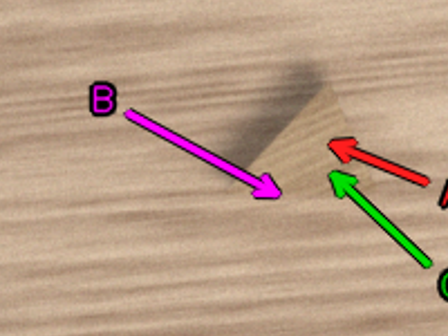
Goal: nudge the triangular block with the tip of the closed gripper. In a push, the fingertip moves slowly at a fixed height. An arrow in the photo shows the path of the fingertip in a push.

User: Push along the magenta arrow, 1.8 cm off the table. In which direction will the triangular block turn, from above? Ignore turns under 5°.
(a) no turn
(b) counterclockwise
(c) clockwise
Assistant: b
